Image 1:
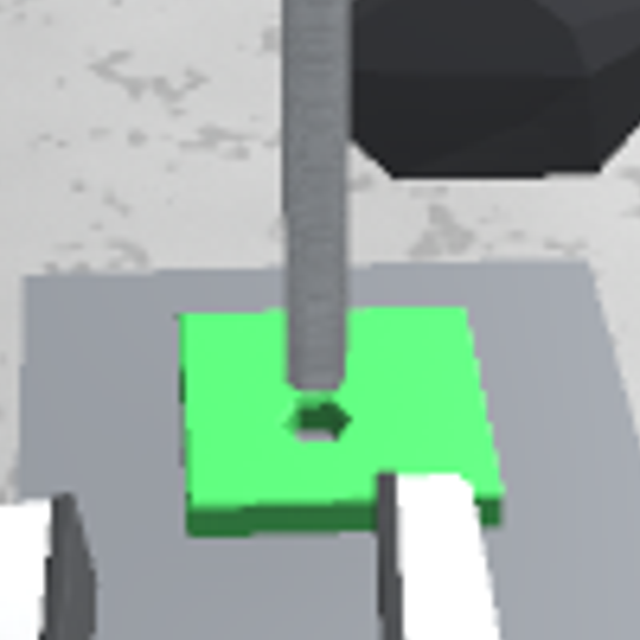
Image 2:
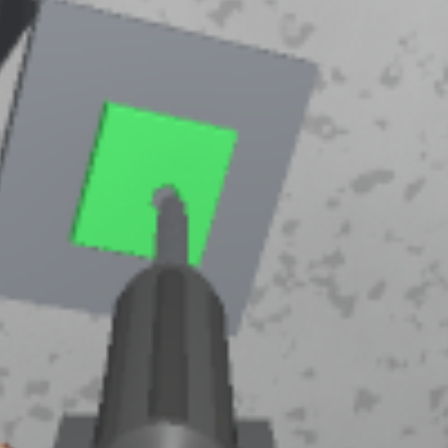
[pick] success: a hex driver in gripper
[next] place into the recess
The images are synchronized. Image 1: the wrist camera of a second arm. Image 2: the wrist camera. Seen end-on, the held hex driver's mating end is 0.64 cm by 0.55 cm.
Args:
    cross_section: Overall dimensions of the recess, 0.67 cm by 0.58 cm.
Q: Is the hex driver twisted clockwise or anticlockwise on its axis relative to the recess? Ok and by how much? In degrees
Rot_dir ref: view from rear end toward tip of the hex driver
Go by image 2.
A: Can't tell exactly from this view: probably between 12 degrees clockwise and 21 degrees anticlockwise. I'd look again from closer, or from another side.
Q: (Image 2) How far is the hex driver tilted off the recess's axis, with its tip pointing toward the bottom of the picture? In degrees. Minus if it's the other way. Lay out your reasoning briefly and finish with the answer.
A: Tip at (172, 207)
50 mm back along its center line: (170, 270)
If it were straight, that would be at (248, 288)
The difference has a component of 21.0 px toward the top of the picture
At about 5.17 px/mm, that's 21.0 / 5.17 = 4.1 mm
Its rear end leans asin(4.1 / 50) = 5° that way, so its tip points toward the bottom of the picture
Answer: 5
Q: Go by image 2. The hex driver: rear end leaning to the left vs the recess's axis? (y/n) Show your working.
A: Tip at (172, 207)
50 mm back along its center line: (170, 270)
If it were straight, that would be at (248, 288)
The difference has a component of 74.8 px to the left
At about 5.27 px/mm, that's 74.8 / 5.27 = 14.2 mm
Its rear end leans asin(14.2 / 50) = 16° that way, so its tip points to the right
Answer: yes
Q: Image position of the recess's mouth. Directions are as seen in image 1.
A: (315, 420)
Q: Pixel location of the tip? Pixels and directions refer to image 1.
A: (315, 384)
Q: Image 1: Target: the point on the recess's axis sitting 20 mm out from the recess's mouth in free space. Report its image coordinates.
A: (320, 264)
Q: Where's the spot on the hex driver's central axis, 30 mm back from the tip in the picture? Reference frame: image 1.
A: (315, 97)
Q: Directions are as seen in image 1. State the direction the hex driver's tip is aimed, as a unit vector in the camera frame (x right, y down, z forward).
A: [0.01, 0.95, 0.33]
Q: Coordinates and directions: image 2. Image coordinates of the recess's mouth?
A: (166, 201)
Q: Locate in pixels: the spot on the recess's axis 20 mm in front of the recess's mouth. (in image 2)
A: (193, 229)
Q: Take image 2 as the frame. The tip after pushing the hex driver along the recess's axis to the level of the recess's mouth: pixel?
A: (166, 201)
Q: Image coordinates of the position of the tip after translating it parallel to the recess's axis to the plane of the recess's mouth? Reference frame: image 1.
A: (314, 420)
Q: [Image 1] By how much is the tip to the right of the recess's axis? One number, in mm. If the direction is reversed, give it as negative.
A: -0.1
